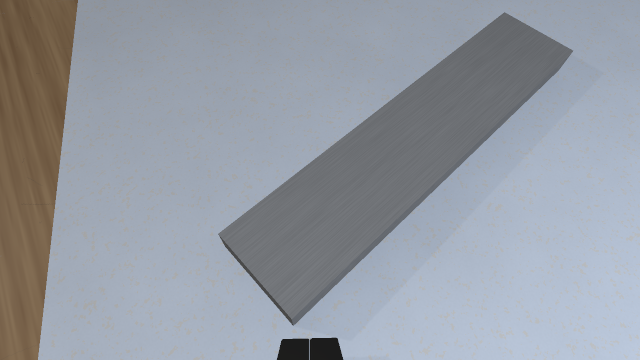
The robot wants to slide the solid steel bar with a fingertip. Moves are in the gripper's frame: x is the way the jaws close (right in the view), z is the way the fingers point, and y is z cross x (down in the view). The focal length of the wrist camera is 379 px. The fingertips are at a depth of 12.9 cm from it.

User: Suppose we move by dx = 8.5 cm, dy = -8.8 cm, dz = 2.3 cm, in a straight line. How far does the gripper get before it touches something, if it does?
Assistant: All the way

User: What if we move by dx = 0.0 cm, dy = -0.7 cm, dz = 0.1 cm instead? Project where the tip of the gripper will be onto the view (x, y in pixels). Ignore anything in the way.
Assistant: (309, 333)
